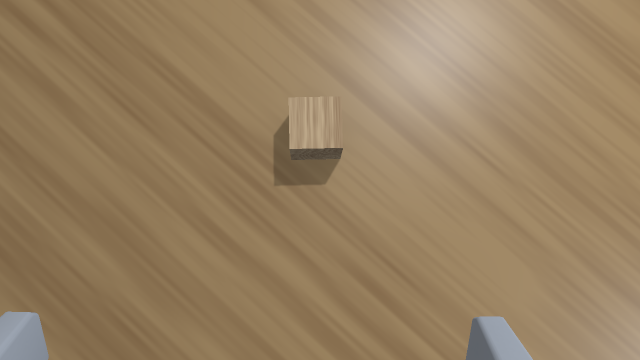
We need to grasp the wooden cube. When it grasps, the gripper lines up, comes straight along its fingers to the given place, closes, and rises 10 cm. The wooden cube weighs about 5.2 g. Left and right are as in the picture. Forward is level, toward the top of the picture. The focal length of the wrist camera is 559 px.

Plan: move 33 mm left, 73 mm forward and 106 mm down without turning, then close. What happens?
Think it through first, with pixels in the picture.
Open fingertips: (100, 121) and (305, 124)
Their height above the table: 10 mm
Way in: a finger hits the wooden cube at (304, 148).
Answer: A finger hits the wooden cube on the way in.

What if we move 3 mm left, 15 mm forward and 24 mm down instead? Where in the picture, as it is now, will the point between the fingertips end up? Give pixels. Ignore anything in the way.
(256, 263)
